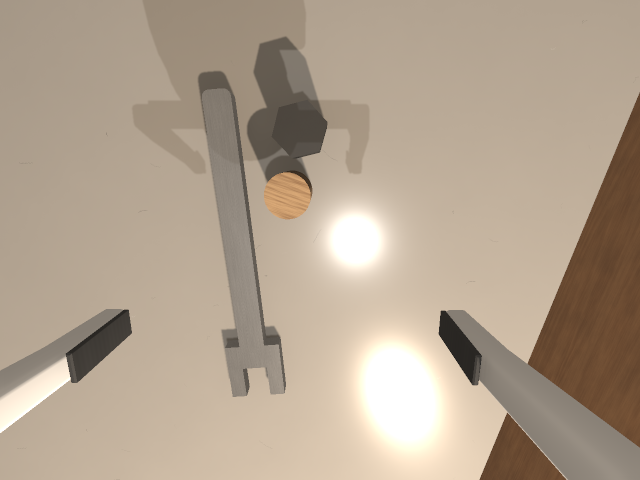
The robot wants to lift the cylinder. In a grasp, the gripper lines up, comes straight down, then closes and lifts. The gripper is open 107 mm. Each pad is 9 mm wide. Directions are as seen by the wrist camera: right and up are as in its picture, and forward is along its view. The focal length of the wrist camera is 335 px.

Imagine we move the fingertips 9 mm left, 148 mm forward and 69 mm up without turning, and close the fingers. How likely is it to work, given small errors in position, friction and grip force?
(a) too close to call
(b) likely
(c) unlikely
b

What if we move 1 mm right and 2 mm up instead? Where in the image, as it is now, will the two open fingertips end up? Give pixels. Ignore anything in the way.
[134, 315] and [442, 316]

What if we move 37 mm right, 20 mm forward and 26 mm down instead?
[250, 372] and [513, 373]
